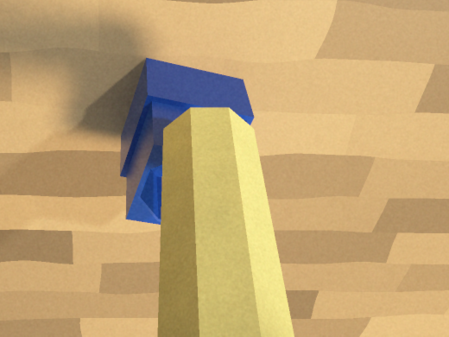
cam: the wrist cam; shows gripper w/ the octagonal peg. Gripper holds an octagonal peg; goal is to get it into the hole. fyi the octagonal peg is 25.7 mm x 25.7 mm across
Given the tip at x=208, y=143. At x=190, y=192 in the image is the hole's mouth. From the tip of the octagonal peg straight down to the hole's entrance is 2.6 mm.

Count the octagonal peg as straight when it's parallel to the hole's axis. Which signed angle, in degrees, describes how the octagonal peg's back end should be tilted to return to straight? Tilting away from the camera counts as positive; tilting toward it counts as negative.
+1.6°

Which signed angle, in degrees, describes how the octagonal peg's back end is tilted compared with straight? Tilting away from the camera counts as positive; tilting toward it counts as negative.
-1.6°

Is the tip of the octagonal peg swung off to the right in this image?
Yes.

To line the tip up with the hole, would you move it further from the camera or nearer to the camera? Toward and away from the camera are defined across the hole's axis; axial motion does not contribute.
further

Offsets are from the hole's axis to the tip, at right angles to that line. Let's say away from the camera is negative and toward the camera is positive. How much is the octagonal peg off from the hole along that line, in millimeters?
+22.0 mm
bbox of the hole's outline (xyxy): [141, 156, 237, 224]
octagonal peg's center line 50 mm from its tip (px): x=220, y=297
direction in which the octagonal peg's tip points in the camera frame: [0.00, -0.55, 0.83]
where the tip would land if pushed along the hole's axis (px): x=207, y=137
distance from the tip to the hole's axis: 23.3 mm
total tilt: 3.7 degrees
